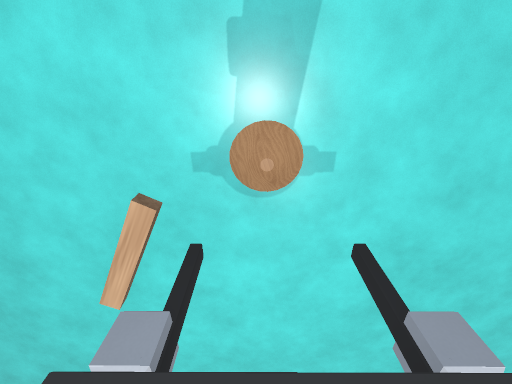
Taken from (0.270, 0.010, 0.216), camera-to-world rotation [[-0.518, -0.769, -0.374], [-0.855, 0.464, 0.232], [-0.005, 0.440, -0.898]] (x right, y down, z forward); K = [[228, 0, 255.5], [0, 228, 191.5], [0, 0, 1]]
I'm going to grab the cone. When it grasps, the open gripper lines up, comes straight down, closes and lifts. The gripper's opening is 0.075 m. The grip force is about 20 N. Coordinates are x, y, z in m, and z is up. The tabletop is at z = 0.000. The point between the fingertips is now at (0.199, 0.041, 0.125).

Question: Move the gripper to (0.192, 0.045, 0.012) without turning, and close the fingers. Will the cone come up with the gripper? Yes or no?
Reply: No
